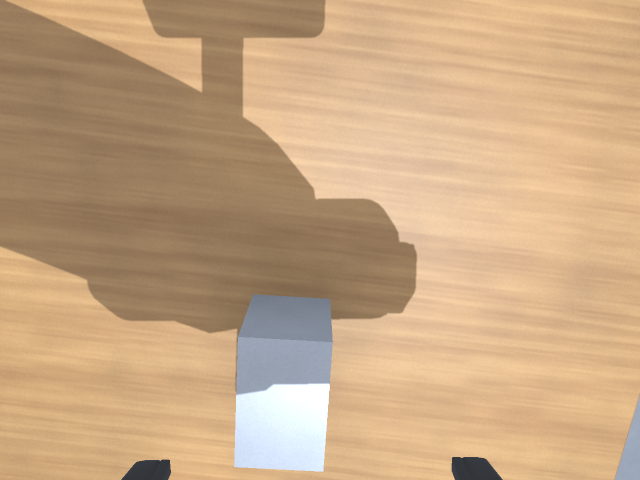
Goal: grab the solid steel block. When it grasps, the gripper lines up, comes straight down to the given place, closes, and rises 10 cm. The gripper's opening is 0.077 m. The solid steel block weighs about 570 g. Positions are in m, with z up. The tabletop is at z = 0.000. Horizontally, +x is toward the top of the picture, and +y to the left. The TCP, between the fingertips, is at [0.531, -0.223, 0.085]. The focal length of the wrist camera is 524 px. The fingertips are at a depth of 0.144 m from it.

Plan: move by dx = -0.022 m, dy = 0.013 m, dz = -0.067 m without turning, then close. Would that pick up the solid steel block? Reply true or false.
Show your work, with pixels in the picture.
Open fingertips: [187, 405] and [376, 403]
Their height above the table: 0.018 m
Way in: clear.
The fingers overlap it by 0.026 m from their tips.
Width at the pads: 0.032 m
Once gripped, the pads press on it about 5° from head-on.
Weight: about 570 g
Center of mass: [285, 376], 0.014 m horizontally from the middle of where it's gripped
The pads can hold that.
Answer: true
